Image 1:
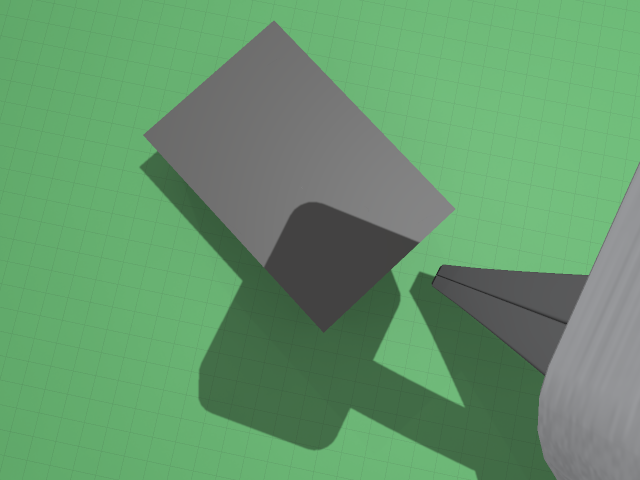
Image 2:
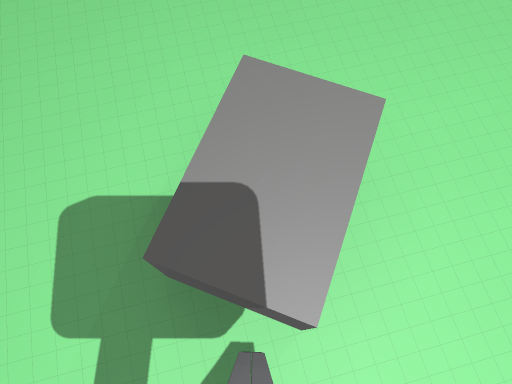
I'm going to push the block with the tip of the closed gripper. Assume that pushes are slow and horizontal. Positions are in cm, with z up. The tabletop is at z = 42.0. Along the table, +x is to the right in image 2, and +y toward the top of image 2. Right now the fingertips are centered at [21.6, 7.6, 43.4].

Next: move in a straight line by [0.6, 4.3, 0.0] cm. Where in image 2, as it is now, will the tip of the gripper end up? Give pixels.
[266, 238]

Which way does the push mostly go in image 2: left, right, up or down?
up

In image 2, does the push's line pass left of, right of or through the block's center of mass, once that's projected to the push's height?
Through it

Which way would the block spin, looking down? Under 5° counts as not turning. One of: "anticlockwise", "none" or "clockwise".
none

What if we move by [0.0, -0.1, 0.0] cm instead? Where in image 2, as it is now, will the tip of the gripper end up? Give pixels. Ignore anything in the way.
[251, 365]

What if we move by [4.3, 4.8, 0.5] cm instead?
[366, 223]
